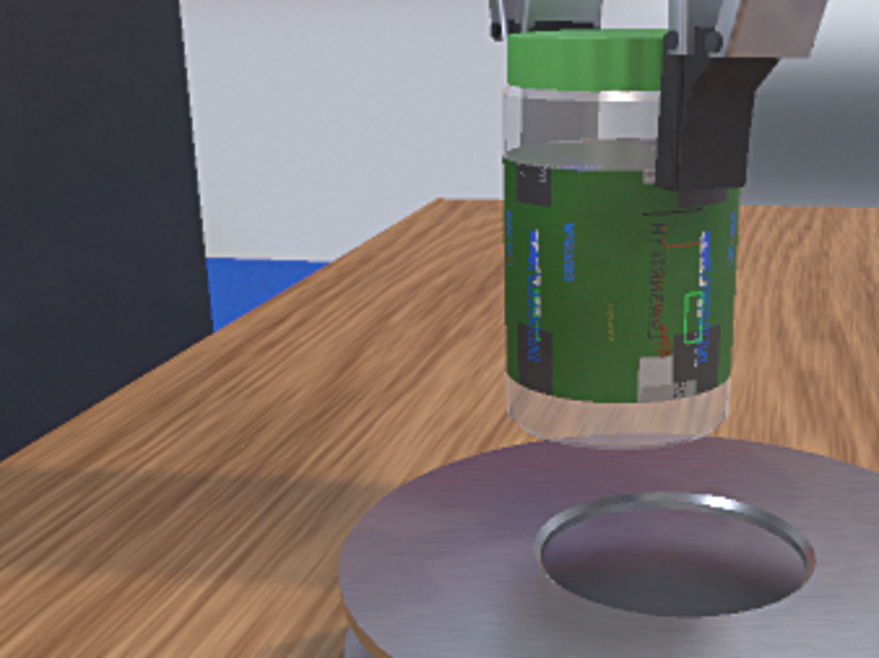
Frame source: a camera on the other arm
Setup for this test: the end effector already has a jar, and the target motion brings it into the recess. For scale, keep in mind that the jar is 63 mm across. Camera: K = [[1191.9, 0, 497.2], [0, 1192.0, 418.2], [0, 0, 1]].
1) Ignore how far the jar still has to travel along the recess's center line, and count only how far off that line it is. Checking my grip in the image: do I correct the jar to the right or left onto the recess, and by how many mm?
Right, 16.4 mm
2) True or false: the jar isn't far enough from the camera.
False
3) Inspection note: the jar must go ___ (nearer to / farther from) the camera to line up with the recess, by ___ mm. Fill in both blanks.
Nearer to, 22.8 mm
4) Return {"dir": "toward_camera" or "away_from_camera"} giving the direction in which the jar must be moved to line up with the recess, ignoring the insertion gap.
{"dir": "toward_camera"}
